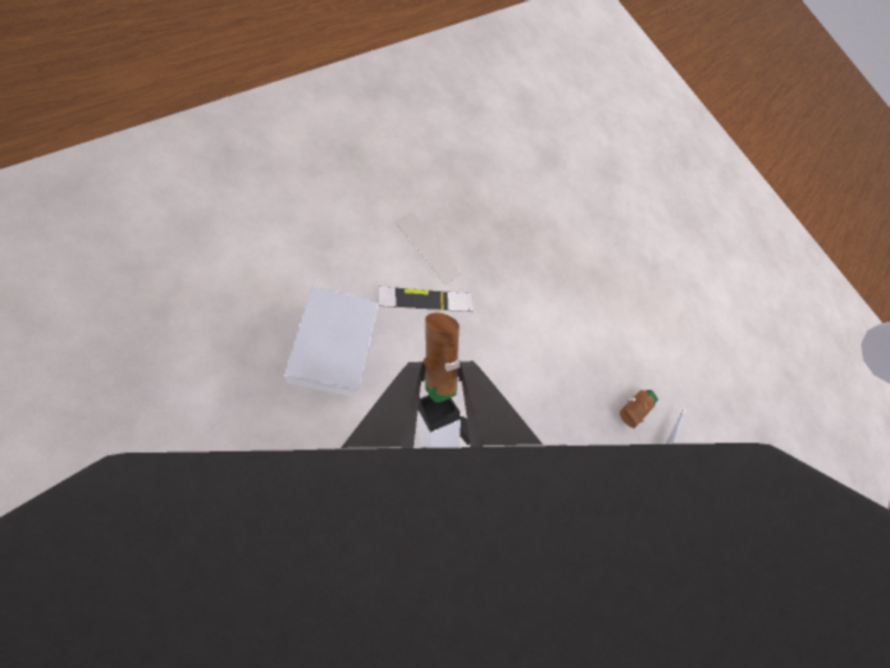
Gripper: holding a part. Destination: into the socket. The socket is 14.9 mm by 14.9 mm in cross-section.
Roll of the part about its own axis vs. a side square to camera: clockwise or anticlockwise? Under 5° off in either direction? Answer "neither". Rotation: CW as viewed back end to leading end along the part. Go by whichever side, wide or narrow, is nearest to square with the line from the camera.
Anticlockwise
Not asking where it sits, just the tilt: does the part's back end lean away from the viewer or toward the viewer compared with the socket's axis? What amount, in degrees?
Away, 11°
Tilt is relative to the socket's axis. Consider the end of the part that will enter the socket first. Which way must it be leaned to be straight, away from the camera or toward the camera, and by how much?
Away from the camera, 11°
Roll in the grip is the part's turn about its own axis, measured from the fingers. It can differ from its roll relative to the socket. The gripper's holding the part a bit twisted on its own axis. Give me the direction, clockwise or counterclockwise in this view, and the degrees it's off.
Counterclockwise, 29°
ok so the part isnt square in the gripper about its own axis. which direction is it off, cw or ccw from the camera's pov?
ccw
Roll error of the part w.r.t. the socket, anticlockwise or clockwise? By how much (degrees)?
Anticlockwise, 3°
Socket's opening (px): [437, 405]
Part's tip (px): [440, 392]
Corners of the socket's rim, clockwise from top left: [419, 400], [444, 390], [457, 410], [430, 421]
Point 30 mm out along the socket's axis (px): [436, 366]
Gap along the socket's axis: 10 mm
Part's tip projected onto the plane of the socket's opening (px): [441, 403]
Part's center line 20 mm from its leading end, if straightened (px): [440, 365]
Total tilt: 11°
